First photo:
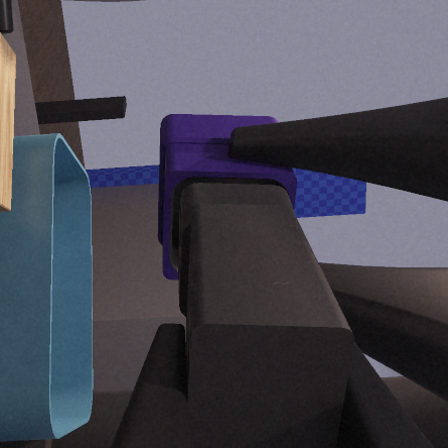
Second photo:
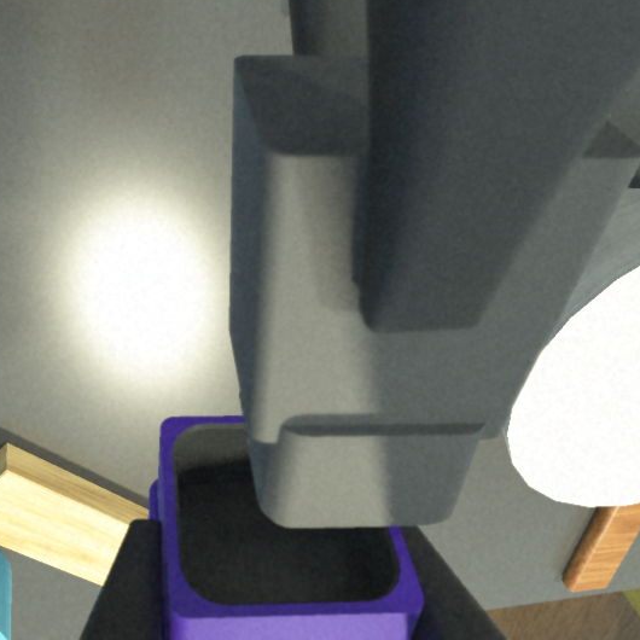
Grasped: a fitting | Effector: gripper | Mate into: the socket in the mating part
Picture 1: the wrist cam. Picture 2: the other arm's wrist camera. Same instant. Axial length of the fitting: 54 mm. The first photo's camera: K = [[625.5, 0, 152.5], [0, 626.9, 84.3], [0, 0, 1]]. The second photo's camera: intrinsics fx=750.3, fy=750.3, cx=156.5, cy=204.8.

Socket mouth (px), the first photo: (227, 228)
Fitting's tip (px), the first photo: (231, 227)
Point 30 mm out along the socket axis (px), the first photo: (241, 305)
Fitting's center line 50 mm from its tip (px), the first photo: (260, 391)
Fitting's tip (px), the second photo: (337, 449)
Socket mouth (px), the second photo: (278, 502)
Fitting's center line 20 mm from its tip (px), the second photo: (360, 344)
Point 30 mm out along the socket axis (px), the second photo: (303, 353)
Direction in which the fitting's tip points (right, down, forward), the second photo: [-0.03, 0.85, 0.53]
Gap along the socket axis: 11 mm
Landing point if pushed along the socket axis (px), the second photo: (326, 498)
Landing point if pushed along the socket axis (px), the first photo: (227, 204)
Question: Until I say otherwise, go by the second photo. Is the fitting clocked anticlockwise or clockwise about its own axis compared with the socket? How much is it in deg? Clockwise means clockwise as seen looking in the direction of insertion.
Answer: 0°
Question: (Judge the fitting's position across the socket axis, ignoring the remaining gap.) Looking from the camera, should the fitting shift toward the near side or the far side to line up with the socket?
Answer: Near side
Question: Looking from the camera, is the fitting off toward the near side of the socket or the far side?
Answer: Far side
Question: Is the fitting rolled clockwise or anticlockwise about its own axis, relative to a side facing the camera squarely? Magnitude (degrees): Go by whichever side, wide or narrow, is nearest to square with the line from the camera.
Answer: Anticlockwise, 23°
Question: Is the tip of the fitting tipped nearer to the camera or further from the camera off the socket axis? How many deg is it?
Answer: 0°
